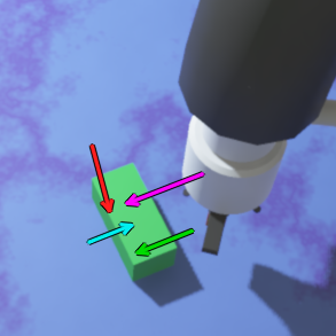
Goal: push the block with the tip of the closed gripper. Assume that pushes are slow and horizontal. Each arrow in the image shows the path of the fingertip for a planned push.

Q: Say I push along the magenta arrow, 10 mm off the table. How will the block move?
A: It slides, and turns counterclockwise by about 30° (seen from above).
